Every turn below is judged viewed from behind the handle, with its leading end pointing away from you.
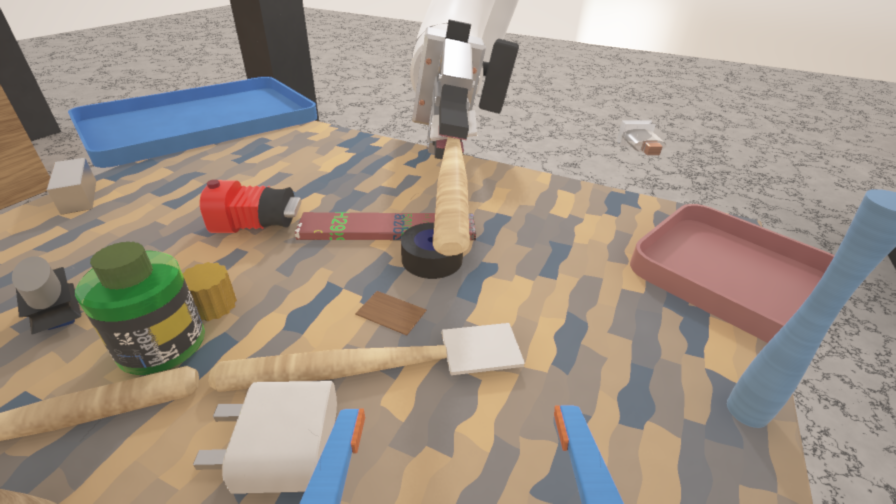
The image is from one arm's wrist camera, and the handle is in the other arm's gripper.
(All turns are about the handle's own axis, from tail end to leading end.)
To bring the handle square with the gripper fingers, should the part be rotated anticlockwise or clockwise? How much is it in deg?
Anticlockwise, 19 degrees
